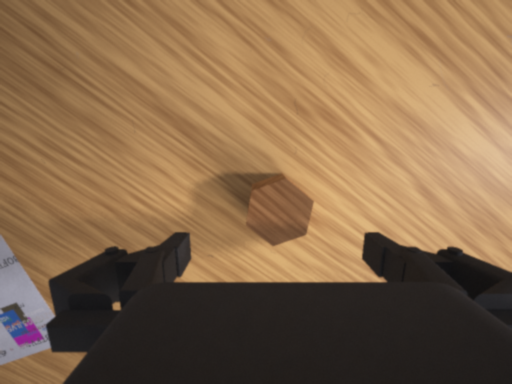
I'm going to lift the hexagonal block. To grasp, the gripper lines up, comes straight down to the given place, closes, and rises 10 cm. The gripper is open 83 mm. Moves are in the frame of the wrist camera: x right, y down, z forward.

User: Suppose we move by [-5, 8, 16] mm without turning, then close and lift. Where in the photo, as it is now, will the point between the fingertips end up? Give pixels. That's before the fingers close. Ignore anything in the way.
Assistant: [264, 252]

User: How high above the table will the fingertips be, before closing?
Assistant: 13 mm

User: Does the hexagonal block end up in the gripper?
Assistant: No

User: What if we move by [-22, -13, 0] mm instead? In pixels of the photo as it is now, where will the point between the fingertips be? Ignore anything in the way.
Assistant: [231, 217]

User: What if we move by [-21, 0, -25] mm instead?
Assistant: [225, 261]

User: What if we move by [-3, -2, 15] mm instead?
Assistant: [268, 234]

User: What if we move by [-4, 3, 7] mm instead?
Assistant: [267, 248]
